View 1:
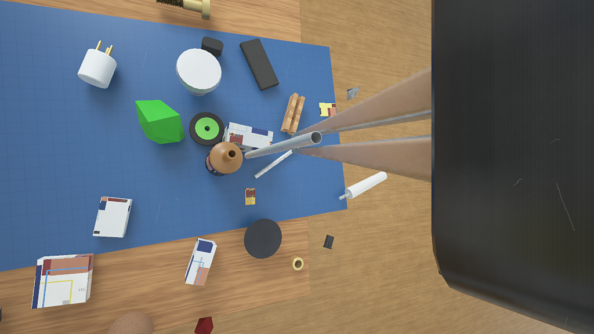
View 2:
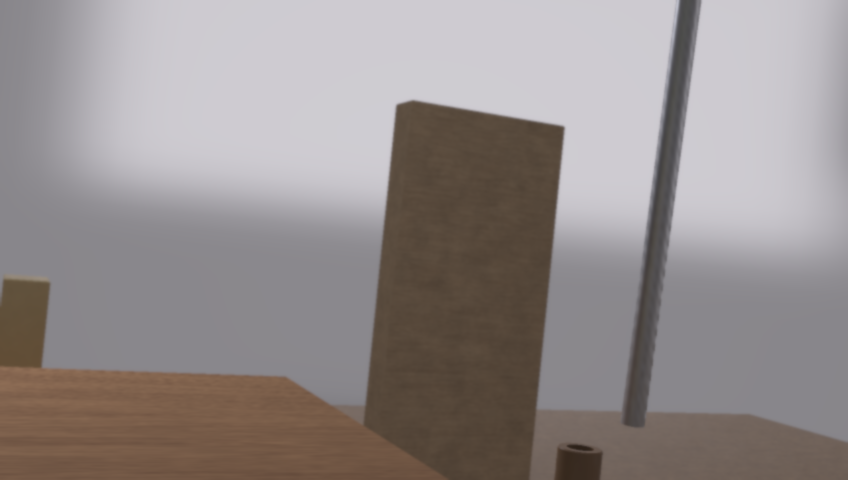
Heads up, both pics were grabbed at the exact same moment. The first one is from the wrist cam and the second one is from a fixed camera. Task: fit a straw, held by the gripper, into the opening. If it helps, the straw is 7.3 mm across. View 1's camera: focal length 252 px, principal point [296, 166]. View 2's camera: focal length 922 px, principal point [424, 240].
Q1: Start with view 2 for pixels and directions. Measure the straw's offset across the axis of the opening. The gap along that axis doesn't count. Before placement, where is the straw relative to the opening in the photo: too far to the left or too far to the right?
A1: It's too far to the right.

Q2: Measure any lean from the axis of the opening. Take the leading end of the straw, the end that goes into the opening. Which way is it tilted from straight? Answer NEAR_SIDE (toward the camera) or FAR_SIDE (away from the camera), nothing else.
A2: FAR_SIDE

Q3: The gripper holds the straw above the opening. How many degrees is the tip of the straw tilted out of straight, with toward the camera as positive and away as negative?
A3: -3°

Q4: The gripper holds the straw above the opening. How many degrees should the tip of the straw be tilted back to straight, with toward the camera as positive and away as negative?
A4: +3°

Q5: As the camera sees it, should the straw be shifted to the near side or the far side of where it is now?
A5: the near side

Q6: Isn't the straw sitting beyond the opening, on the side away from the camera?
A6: Yes

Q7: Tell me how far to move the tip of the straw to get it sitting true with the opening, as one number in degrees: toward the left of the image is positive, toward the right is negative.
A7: -2°

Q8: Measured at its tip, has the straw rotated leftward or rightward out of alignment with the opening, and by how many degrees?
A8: Leftward, 2°
